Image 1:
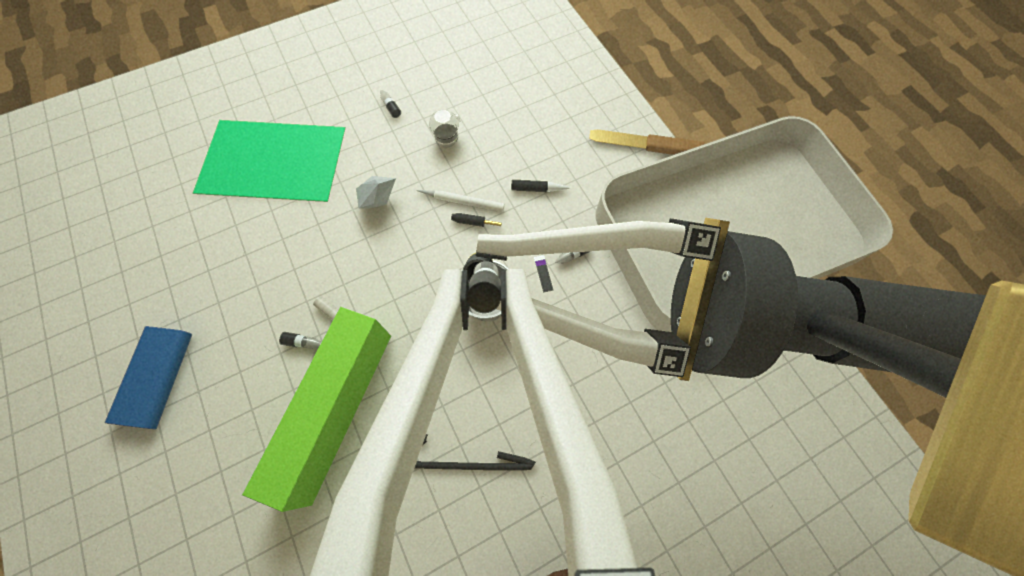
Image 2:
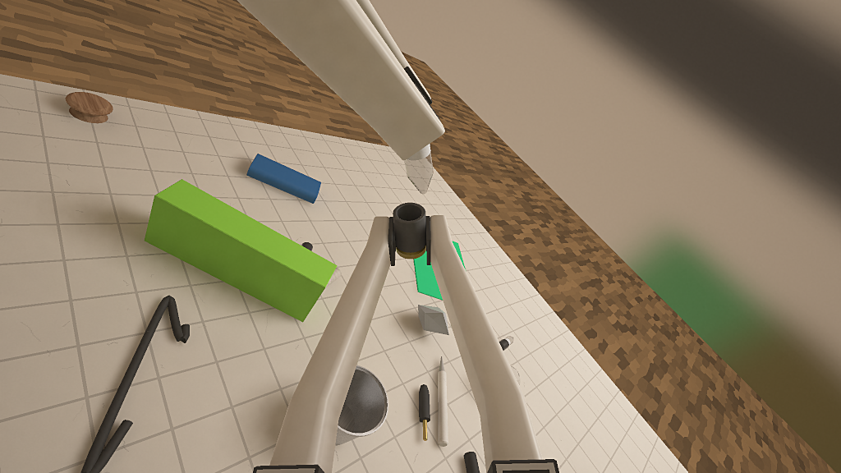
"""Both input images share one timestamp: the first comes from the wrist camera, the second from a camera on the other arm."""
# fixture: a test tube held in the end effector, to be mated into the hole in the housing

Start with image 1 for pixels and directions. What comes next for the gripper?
Tilt the test tube's tail end 7.2° toward the top of the picture, pivoting on its leading end. Shift the test tube 5.2 mm to the left and 5.7 mm toward the bottom of the picture. Then slide it straight in.

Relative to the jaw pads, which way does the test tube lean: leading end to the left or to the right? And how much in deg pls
0.0°
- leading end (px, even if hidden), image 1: (486, 266)
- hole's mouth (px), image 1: (477, 273)
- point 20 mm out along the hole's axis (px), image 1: (474, 282)
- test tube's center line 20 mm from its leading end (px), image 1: (485, 281)
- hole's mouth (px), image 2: (409, 212)
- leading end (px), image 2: (423, 192)
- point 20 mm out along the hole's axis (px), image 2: (407, 173)
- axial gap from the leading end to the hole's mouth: 13.8 mm
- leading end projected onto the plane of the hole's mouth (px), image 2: (424, 218)
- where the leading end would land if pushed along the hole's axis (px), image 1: (488, 261)

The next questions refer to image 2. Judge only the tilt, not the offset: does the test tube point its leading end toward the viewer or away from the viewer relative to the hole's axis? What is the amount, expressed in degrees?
2.1° away

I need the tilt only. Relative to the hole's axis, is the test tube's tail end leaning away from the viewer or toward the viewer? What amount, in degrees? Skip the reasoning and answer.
2.1° toward
